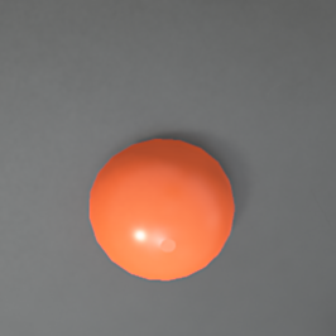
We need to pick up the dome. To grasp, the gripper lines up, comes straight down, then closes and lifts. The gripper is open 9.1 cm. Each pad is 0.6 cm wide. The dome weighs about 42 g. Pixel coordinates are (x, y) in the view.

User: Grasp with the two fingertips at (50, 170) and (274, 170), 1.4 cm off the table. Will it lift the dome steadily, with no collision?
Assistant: No.
